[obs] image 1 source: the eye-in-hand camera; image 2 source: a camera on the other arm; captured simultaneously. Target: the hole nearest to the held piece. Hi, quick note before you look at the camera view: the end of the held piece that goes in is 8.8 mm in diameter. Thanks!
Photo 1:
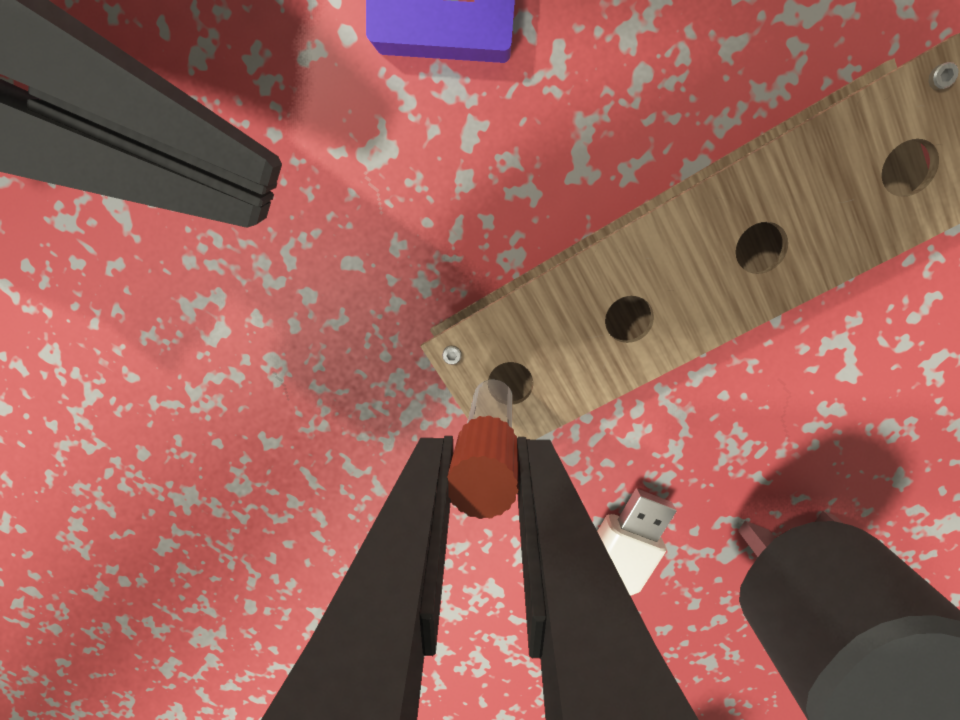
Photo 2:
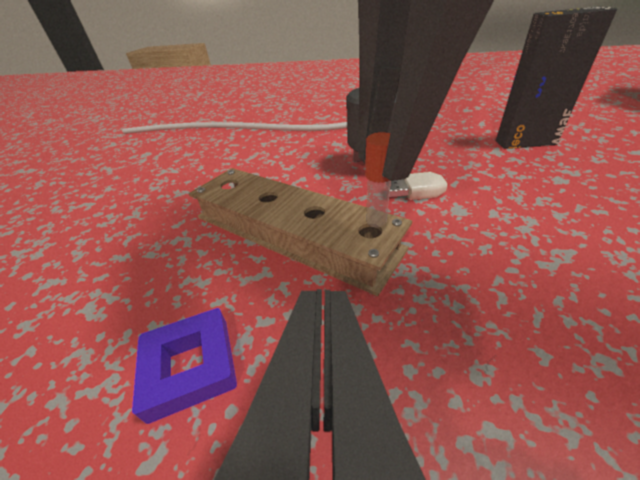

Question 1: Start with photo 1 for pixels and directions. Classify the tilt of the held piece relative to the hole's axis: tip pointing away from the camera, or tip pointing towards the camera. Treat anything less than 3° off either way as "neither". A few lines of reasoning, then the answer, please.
If it were straight, the held piece would be seen about 22° from end-on
It's seen about 22° from end-on
Its back end leans 22 - 22 = 0°
=> neither
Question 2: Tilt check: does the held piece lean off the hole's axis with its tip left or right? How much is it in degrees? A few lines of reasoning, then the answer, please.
Tip at (493,396)
30 mm back along its center line: (484,464)
If it were straight, that would be at (491,464)
The difference has a component of 6.4 px left
At about 6.07 px/mm, that's 6.4 / 6.07 = 1.1 mm
Its back end leans asin(1.1 / 30) = 2° that way, so its tip points right
=> right, 2°
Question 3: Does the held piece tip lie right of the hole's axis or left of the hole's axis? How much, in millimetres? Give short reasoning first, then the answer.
Tip at (493,396), hole at (510,383)
Gap along the axis ≈ 7.9 mm
Pushed straight in, it lands at (493,383)
Its miss has a component of 17.0 px left
Scale that way ≈ 4.15 px/mm
Offset = 17.0 / 4.15 = 4.1 mm
=> left, 4.1 mm
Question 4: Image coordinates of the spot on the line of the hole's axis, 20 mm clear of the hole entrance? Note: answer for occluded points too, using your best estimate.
(512,418)
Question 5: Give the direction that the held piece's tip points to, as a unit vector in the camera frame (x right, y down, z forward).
[0.07, -0.30, 0.95]
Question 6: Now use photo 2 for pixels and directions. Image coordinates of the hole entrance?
(370,230)
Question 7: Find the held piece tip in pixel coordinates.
(376,221)
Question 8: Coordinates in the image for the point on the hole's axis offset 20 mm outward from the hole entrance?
(371,193)
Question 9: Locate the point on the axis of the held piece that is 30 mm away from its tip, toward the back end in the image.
(380,157)
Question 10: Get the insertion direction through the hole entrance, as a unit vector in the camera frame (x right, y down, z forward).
[0.08, 0.76, 0.65]
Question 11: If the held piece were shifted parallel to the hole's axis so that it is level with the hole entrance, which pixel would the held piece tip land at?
(375,235)
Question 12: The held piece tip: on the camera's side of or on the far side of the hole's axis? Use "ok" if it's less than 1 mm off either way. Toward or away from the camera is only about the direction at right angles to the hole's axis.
camera's side
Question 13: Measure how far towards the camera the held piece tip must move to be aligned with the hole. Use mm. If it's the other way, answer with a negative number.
-3.3
